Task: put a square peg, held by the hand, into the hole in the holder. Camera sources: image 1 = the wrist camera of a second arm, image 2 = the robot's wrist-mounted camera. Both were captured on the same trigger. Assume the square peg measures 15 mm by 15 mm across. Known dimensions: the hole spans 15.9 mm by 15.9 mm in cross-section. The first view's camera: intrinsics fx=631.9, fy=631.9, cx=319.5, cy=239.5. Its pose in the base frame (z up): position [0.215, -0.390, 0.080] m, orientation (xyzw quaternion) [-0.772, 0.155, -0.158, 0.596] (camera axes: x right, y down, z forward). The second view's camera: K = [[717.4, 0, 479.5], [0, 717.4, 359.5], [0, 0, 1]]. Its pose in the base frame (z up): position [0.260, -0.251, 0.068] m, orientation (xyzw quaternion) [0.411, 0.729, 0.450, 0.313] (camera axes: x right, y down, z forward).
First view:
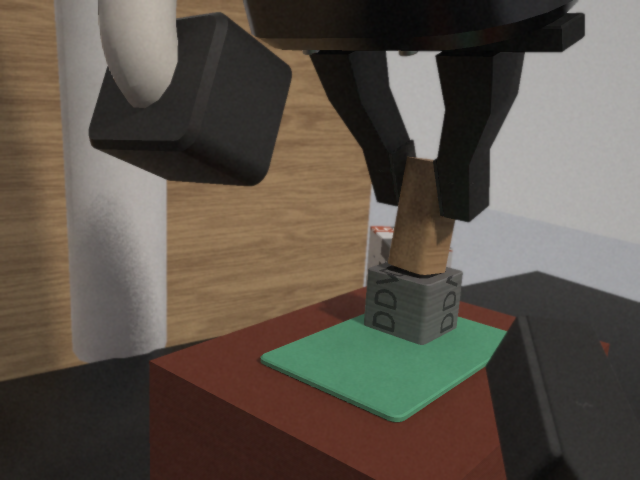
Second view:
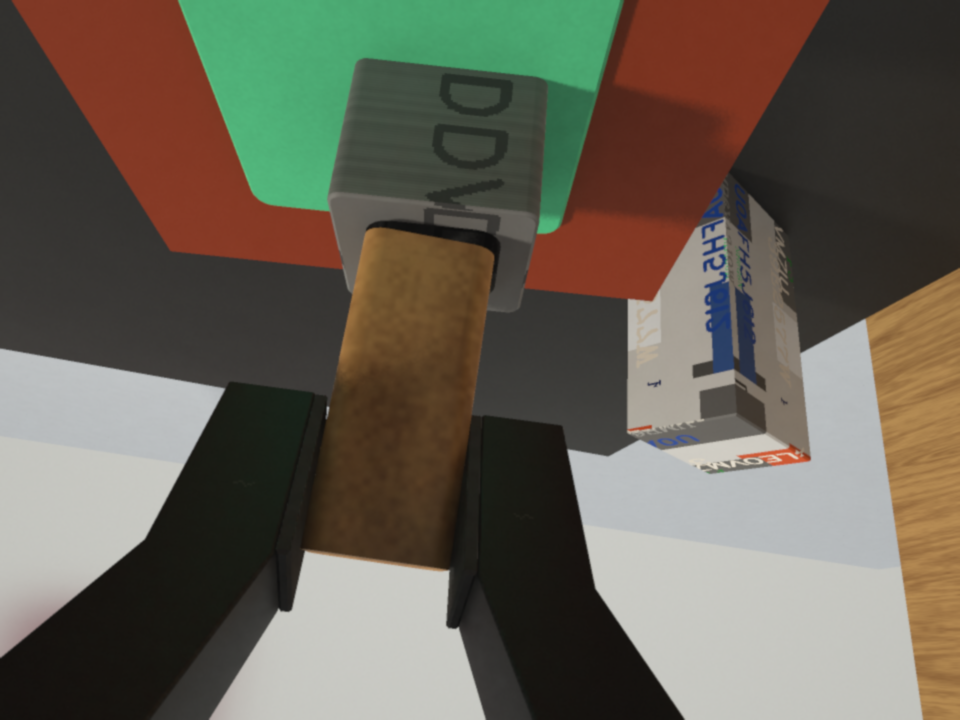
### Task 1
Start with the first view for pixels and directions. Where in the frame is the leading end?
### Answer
(416, 267)

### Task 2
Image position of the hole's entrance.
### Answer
(415, 269)

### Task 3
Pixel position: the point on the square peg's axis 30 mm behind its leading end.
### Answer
(433, 176)

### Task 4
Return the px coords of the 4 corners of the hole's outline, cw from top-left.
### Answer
(382, 268), (408, 260), (449, 270), (424, 279)

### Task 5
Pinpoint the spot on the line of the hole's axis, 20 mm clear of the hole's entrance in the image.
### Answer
(421, 210)

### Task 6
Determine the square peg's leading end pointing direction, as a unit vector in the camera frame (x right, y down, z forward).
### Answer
[-0.16, 0.97, 0.19]

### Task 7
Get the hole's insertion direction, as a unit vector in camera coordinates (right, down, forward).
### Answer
[-0.06, 0.97, 0.24]

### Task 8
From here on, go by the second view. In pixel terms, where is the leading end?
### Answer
(427, 264)

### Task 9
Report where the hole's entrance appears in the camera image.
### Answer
(433, 261)

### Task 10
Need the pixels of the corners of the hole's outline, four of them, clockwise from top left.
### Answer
(363, 217), (503, 232), (492, 298), (374, 286)

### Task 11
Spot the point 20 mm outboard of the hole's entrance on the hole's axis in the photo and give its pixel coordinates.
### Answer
(413, 414)

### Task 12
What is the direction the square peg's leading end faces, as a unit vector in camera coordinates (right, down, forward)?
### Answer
[0.14, -0.94, 0.31]

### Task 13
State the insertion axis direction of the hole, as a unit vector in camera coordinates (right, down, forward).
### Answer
[0.09, -0.91, 0.40]

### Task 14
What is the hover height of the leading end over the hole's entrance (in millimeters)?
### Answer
1 mm

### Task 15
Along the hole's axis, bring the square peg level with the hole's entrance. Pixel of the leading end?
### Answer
(428, 256)

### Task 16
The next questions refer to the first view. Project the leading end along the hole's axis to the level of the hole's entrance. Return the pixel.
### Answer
(416, 270)

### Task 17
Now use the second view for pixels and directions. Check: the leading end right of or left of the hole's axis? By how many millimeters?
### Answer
left, 1 mm

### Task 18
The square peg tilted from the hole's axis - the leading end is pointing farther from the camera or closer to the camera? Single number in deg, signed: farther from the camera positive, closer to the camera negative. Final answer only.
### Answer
-6

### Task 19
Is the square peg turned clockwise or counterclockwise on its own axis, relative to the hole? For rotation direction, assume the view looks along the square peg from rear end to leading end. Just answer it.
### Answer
clockwise

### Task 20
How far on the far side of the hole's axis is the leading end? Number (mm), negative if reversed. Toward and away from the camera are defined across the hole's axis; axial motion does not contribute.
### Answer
-1

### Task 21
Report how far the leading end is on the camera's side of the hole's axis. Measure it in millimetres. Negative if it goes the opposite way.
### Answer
1

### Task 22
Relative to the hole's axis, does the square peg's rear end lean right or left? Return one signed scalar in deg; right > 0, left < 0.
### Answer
-2
